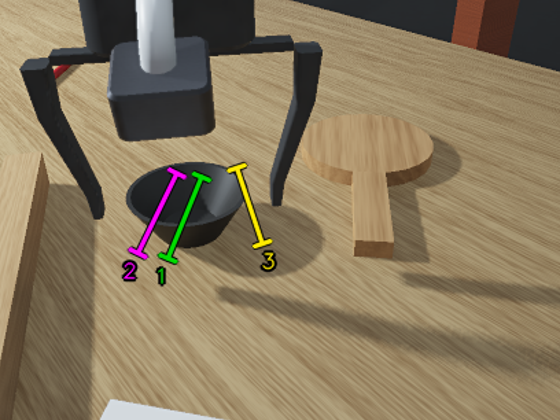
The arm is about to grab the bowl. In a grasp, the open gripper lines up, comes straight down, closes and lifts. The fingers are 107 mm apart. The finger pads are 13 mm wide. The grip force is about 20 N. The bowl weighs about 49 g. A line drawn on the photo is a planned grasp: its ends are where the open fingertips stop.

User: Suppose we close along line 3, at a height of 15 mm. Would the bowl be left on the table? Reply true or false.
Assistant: true
